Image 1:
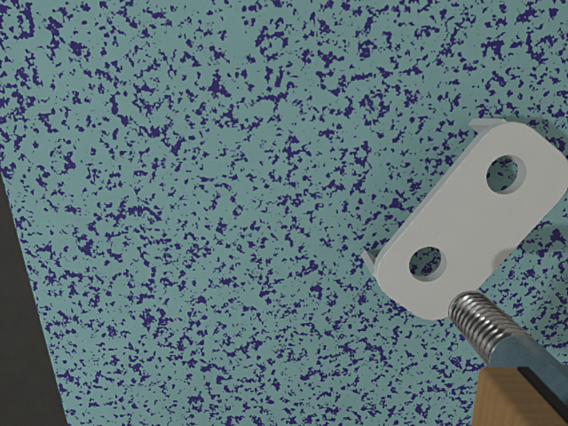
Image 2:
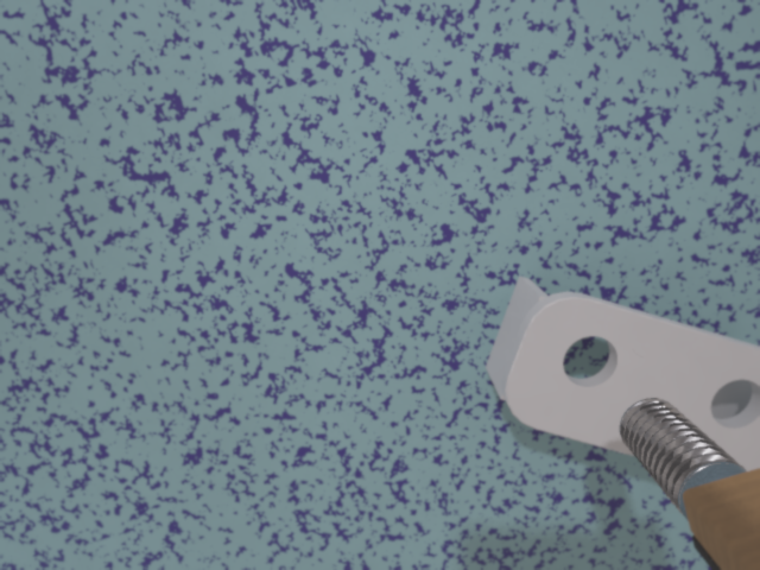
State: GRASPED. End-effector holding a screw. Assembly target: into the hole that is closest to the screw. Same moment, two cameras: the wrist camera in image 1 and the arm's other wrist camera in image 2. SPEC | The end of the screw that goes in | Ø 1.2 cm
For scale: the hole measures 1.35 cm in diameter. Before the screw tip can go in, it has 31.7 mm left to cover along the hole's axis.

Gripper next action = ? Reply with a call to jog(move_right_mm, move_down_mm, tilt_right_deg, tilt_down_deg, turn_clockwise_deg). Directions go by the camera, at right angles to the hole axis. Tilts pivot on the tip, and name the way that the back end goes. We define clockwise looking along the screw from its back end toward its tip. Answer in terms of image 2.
jog(0.5, 0.0, 0, 0, 0)
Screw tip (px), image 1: (468, 309)
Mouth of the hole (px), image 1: (427, 264)
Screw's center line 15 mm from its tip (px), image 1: (497, 339)
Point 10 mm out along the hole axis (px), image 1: (438, 275)
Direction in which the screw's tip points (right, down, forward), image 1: [0.00, -0.25, 0.97]
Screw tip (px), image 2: (648, 424)
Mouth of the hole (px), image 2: (590, 361)
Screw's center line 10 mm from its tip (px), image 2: (675, 452)
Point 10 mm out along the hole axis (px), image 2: (606, 378)
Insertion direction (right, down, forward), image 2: [0.00, -0.25, 0.97]
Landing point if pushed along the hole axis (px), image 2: (588, 361)
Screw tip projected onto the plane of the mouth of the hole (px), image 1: (427, 265)
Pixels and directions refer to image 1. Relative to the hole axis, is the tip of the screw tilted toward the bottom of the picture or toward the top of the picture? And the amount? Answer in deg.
0°
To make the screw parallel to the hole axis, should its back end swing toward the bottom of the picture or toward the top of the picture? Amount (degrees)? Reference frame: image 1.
0°
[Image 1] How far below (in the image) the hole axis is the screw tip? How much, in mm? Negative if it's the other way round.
0.4
